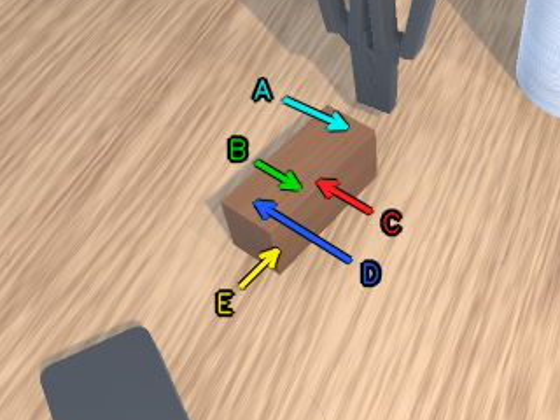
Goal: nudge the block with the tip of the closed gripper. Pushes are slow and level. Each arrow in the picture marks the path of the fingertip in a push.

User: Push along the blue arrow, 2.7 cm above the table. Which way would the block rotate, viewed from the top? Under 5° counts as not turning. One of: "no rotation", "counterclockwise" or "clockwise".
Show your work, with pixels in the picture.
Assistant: The push goes from (348, 260) to (257, 203).
In the picture, it goes mostly left.
The center of mass is at (304, 187). Projected to the push's height, it's at (302, 175).
The push's line passes below the center of mass.
Pushing left, below the center of mass, turns it clockwise.
Answer: clockwise
